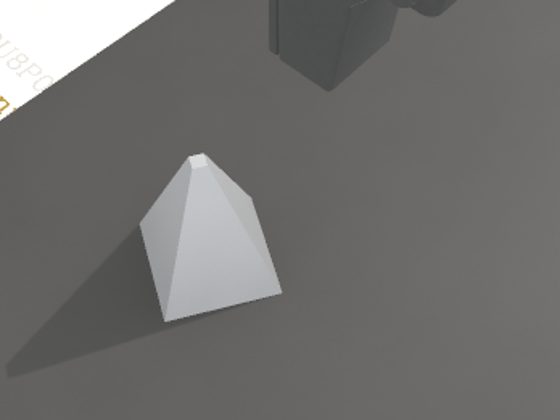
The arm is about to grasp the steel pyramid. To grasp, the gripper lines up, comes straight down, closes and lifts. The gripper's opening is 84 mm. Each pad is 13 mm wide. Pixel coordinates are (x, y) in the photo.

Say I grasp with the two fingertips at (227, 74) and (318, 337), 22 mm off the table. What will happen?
The fingers miss it, and close on air.
